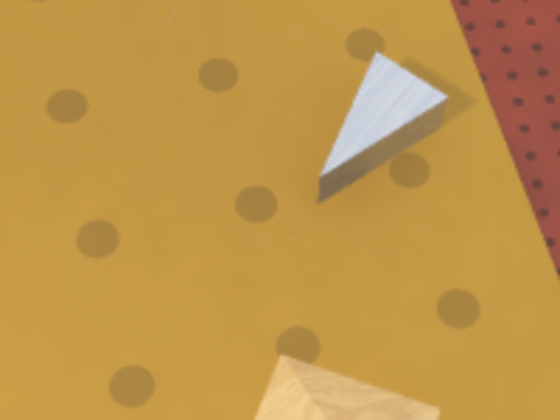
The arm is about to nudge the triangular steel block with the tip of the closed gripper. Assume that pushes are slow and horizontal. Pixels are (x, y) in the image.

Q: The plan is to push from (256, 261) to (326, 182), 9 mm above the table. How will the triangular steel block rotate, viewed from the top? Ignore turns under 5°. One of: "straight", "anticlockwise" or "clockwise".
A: straight
